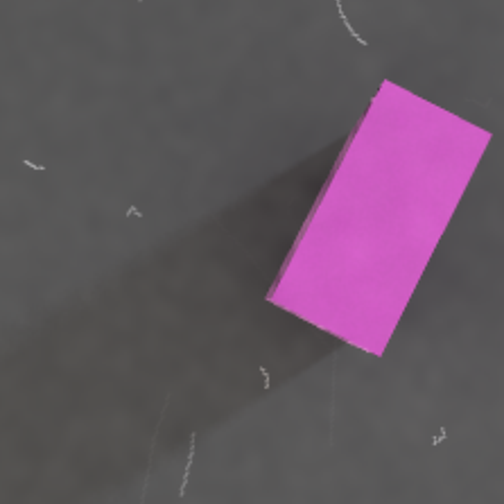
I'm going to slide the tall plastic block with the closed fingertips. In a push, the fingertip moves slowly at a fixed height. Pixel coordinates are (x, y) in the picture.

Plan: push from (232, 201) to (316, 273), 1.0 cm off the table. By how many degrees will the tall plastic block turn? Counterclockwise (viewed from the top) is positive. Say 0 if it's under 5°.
32
